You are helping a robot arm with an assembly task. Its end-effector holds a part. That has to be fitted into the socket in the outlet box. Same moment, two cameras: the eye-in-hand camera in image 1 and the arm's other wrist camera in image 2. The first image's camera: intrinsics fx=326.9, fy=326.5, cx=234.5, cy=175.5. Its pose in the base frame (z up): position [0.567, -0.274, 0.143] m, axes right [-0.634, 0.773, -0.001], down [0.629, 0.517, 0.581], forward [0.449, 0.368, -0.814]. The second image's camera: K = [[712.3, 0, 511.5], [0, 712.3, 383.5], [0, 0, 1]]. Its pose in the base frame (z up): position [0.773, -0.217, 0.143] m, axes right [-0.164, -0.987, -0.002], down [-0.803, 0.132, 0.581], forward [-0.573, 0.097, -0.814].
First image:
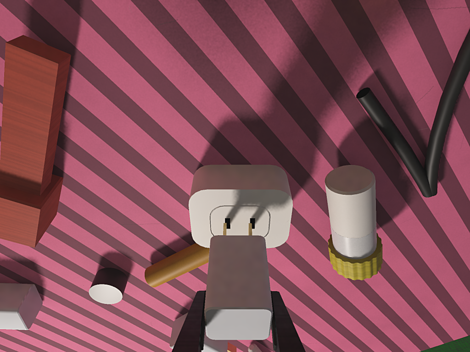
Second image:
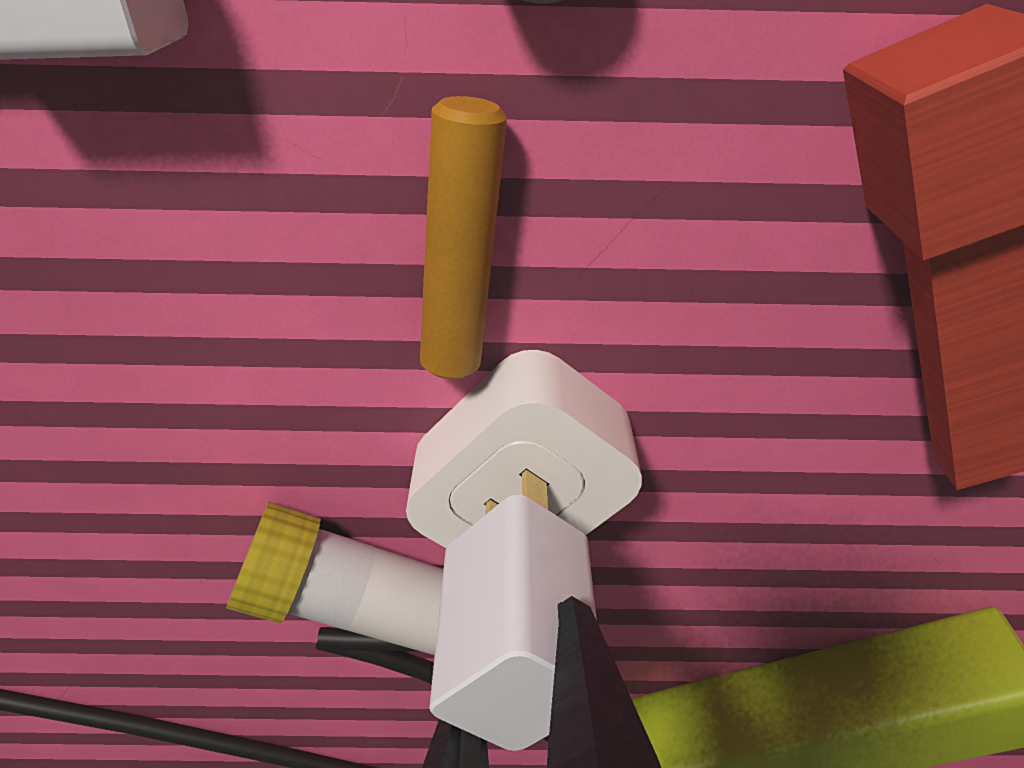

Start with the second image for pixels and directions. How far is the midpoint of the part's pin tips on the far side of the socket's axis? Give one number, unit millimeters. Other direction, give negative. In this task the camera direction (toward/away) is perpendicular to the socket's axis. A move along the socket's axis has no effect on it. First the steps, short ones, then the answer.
The second image: tip at (515, 492), socket at (516, 494)
The first image: tip at (237, 227), socket at (240, 223)
Let g be the gap along the axis, d the offset away from the second image's camera, and s the offset to the right in the second image
s ≈ -0.1 mm
In the second image it looks -0.5 mm out along the axis: 0.7 g + 0.72 d = -0.5
In the first image it looks 1.7 mm out along the axis: 0.69 g - 0.47 d - 0.55 s = 1.7
Solving: g = 1.1 mm, d = -1.8 mm
=> -1.8
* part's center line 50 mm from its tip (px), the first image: (238, 318)
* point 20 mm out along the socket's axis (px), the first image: (240, 253)
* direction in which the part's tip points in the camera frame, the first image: [0.00, -0.58, 0.81]
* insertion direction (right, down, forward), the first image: [0.00, -0.58, 0.81]
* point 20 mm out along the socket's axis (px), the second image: (516, 560)
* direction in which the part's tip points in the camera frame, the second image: [0.00, -0.58, 0.81]
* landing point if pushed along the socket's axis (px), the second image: (515, 488)
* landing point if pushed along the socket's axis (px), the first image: (237, 225)
